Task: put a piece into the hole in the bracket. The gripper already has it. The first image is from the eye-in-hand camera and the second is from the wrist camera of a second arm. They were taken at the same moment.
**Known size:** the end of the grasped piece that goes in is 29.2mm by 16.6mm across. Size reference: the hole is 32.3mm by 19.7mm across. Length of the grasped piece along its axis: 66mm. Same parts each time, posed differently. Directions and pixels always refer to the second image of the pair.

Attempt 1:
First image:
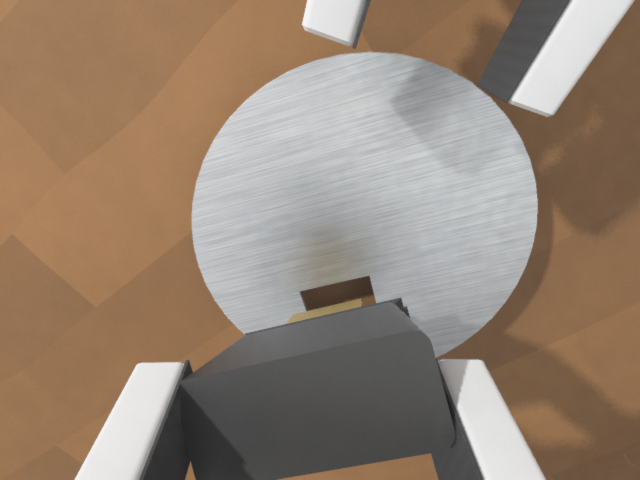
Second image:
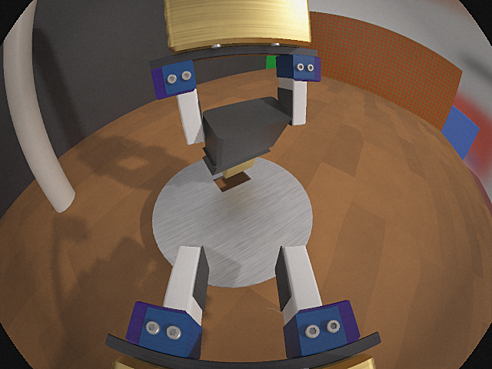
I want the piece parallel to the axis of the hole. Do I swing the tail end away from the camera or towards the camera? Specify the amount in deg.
19.2° away
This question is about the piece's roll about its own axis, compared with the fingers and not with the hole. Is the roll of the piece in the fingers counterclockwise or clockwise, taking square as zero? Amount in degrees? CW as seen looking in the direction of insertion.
14.7° counterclockwise
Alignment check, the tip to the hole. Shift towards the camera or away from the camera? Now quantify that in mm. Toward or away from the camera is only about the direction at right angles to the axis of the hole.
2.9 mm towards
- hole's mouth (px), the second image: (232, 179)
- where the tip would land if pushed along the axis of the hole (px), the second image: (235, 177)

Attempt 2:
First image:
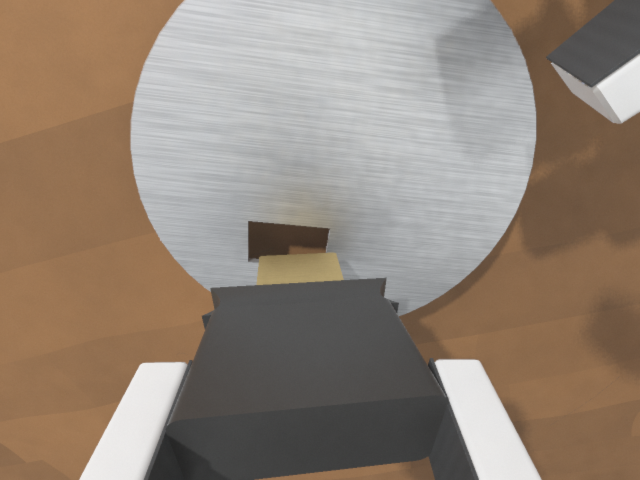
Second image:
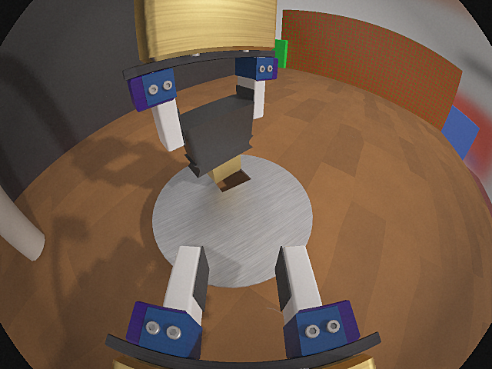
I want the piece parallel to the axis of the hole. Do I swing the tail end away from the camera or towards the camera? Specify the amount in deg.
4.9° away
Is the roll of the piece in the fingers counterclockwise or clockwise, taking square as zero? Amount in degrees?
0.1° counterclockwise
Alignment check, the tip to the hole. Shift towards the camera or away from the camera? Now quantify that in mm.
3.2 mm towards
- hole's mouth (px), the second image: (232, 179)
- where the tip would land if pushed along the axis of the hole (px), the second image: (224, 177)

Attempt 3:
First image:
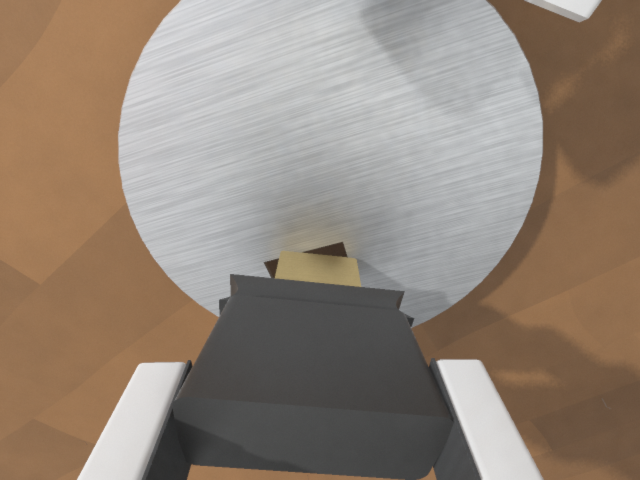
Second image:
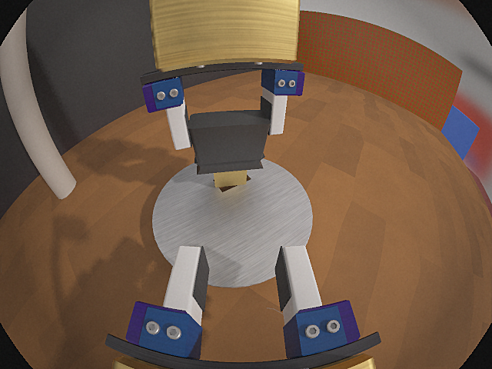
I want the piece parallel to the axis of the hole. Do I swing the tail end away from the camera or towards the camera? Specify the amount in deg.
2.0° away
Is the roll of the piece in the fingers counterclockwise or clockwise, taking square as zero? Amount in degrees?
6.1° clockwise
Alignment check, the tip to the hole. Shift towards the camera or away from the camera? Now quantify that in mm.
1.3 mm away
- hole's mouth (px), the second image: (232, 179)
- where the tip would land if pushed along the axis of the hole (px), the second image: (229, 180)
